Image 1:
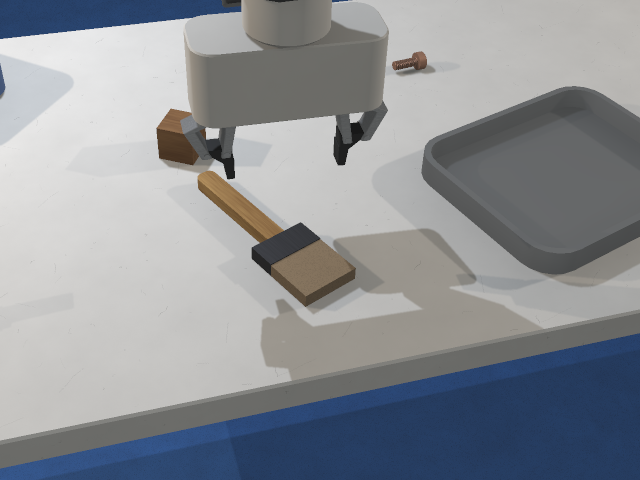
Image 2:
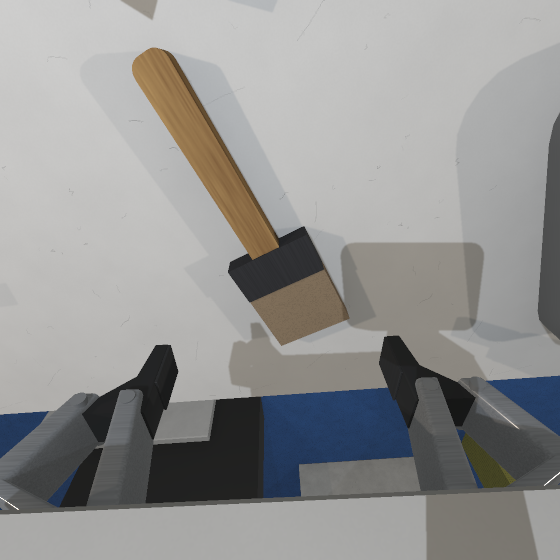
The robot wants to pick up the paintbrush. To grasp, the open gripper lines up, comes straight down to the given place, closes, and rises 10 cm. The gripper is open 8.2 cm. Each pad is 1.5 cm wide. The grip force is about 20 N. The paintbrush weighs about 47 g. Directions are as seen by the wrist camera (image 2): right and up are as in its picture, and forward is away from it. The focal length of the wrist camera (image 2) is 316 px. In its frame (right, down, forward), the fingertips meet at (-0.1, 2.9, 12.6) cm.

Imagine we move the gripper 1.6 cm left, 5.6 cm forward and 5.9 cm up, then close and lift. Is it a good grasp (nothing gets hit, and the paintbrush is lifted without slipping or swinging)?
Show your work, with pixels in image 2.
Open fingertips: (178, 230) and (321, 225)
Their height above the table: 0.8 cm
Way in: clear.
The fingers overlap it by 0.5 cm from their tips.
Width at the pads: 4.7 cm
Once gripped, the pads press on it head-on.
Weight: about 47 g
Center of mass: (267, 251), 1.6 cm horizontally from the middle of where it's gripped
The pads can hold that.
Answer: Yes.

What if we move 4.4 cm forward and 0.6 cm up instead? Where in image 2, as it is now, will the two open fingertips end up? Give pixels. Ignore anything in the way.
(202, 327) and (355, 321)

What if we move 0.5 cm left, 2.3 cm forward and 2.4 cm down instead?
(180, 396) and (354, 389)
